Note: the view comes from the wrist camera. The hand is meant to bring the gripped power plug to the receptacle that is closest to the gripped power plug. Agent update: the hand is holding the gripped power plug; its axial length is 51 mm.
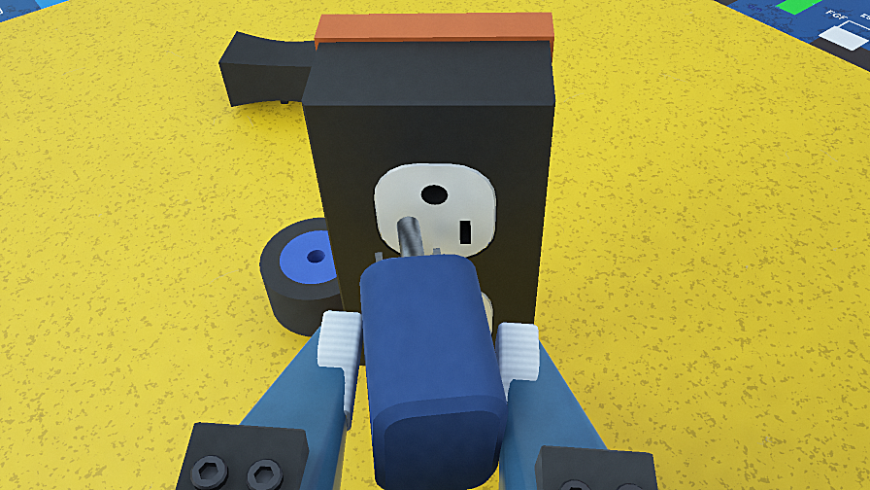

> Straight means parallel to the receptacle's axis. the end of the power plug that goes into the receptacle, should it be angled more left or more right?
right
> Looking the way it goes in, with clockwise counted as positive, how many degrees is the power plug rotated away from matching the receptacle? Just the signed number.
+4.1
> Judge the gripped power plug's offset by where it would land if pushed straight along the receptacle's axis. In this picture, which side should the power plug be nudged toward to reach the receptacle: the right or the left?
It should be nudged toward the right.
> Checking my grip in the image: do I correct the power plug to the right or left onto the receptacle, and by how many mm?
Right, 5.5 mm
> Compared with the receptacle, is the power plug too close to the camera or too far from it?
Too far
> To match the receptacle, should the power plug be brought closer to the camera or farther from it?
Closer
